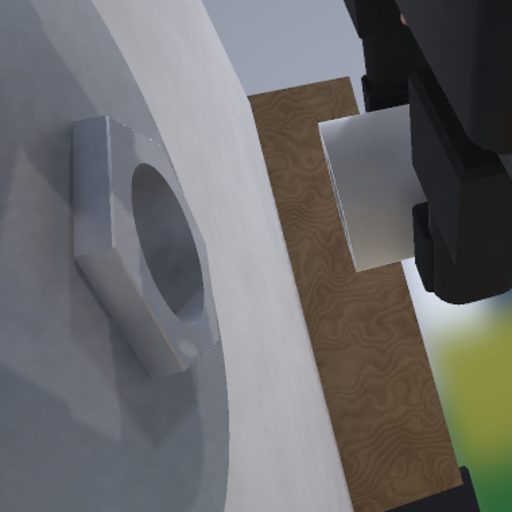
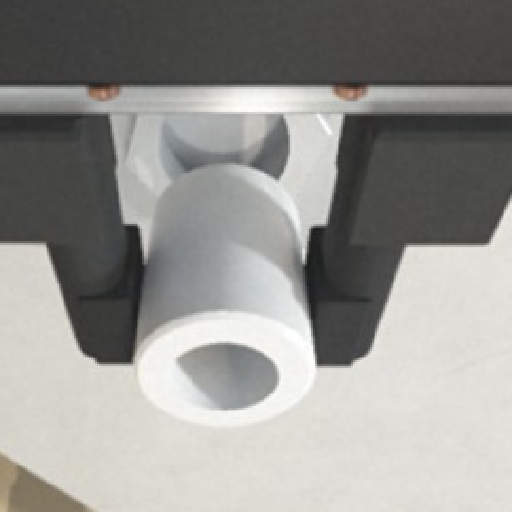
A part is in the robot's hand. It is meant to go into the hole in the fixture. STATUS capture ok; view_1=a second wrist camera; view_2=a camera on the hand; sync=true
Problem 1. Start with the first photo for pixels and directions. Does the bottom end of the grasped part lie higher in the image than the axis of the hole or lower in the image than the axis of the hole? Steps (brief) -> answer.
Leading end at [337, 199], hole at [172, 245]
Gap along the axis ≈ 39.5 mm
Pushed straight in, it lands at [168, 239]
Its miss has a component of 6.4 px up in the image
Scale that way ≈ 4.4 px/mm
Offset = 6.4 / 4.4 = 1.5 mm
Answer: higher

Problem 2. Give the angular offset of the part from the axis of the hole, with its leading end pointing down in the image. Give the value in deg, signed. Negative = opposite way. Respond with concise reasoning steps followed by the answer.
Leading end at [337, 199]
10 mm back along its center line: [377, 190]
If it were straight, that would be at [377, 190]
The difference has a component of 0.0 px down in the image
At about 4.13 px/mm, that's 0.0 / 4.13 = 0.0 mm
Its tail end leans asin(0.0 / 10) = 0° that way
Answer: 0
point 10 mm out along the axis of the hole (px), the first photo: [216, 234]
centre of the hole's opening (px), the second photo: [224, 150]
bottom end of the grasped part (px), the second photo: [224, 231]
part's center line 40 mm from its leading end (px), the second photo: [223, 355]
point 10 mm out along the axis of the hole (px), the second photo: [224, 170]
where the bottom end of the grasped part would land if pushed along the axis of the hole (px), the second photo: [224, 144]

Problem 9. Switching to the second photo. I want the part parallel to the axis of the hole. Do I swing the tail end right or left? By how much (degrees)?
0 deg
